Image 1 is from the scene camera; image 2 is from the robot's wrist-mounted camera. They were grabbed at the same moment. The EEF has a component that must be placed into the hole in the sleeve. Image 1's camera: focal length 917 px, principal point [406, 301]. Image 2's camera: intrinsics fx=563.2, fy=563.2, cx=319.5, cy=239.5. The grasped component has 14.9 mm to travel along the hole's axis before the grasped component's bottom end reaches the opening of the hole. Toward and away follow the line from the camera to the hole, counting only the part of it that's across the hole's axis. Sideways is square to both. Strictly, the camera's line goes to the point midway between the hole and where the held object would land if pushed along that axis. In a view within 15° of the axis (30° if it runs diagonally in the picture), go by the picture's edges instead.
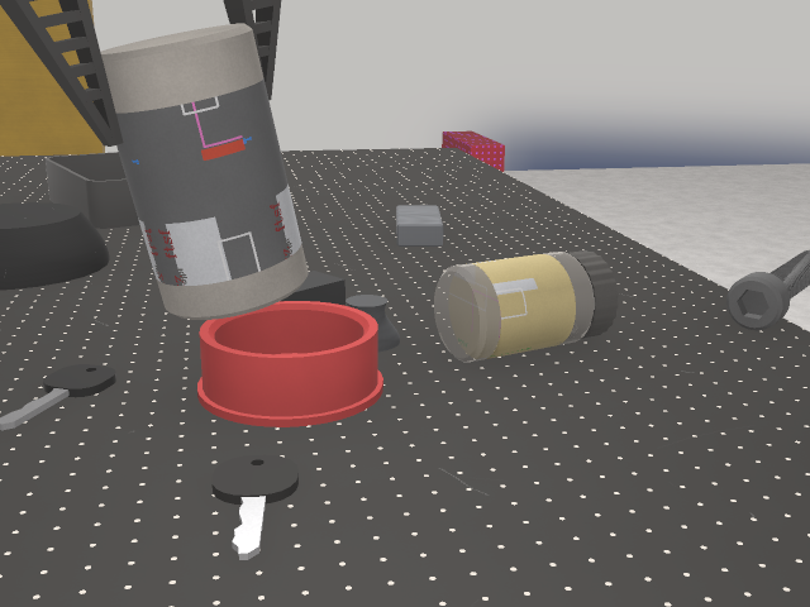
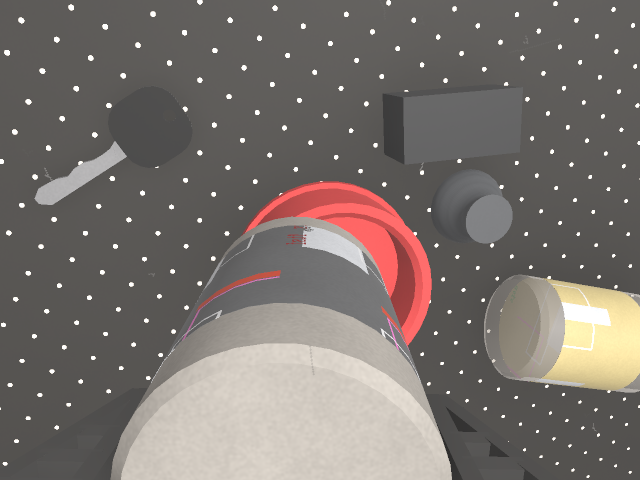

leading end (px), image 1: [238, 291]
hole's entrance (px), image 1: [289, 326]
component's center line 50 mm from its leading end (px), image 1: [202, 155]
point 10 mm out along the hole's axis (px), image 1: [288, 300]
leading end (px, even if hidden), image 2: [298, 299]
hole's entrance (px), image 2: [340, 297]
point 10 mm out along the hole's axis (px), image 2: [347, 309]
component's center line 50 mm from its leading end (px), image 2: [291, 381]
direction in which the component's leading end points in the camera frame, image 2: [-0.01, -0.25, 0.97]
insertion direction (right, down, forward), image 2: [-0.20, -0.30, 0.93]
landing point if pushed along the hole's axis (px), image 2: [290, 281]
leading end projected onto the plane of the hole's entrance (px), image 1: [240, 331]
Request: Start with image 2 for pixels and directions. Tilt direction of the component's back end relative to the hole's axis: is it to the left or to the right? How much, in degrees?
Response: left, 9°
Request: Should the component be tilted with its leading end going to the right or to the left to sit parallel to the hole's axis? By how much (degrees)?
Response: left, 9°
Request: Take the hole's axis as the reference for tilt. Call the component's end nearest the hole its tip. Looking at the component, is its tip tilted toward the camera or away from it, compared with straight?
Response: away
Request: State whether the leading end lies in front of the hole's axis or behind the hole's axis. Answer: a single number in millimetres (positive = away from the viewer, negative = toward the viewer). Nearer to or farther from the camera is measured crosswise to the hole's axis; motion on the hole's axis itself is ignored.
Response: -13.4
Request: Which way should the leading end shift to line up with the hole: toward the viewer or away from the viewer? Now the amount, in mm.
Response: away, 13.4 mm
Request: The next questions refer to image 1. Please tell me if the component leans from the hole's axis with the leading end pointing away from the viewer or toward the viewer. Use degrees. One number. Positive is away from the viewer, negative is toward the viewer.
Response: 3
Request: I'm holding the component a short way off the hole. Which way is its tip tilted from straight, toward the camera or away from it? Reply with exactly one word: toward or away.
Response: away
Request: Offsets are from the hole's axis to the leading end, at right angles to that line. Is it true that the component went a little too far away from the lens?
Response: No
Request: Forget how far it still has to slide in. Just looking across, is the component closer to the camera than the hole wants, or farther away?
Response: closer
